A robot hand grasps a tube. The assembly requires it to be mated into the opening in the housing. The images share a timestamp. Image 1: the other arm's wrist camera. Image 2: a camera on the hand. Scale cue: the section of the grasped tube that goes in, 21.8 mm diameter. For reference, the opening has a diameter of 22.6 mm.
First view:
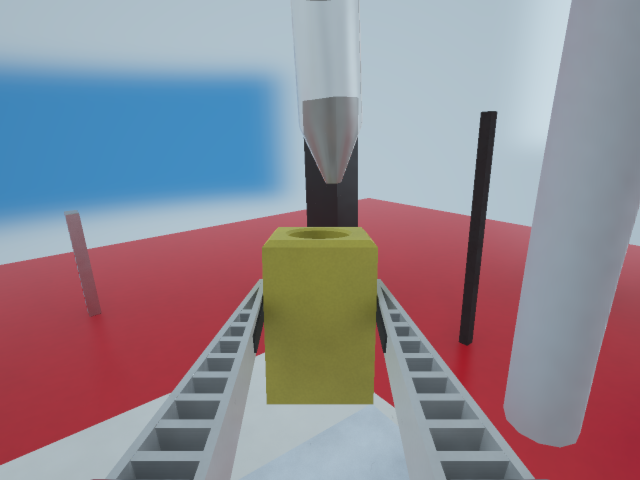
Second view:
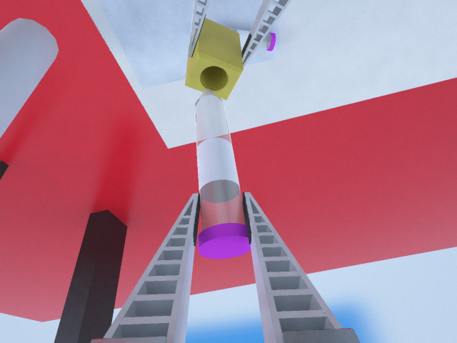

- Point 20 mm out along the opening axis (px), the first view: (318, 177)

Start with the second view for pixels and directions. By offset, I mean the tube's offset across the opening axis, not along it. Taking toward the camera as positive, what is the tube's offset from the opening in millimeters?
2 mm

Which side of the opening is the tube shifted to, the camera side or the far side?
The camera side, 2 mm.

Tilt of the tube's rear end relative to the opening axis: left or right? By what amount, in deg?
Right, 5 degrees
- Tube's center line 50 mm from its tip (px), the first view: (326, 25)
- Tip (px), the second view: (207, 92)

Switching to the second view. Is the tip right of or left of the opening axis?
Left

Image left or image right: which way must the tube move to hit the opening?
Image right
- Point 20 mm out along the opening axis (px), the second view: (214, 95)
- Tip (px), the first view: (333, 182)
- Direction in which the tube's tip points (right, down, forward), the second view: [-0.12, -0.78, 0.62]
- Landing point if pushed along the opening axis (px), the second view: (207, 77)
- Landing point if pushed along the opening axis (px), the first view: (333, 232)
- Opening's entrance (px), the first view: (318, 232)

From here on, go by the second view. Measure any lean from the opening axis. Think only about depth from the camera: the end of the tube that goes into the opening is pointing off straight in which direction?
Away from the camera

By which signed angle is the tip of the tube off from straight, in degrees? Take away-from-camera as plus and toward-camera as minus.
+3°
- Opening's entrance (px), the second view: (213, 79)
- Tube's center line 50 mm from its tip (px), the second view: (213, 138)

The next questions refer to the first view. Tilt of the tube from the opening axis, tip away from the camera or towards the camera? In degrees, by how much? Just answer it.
Away, 5 degrees
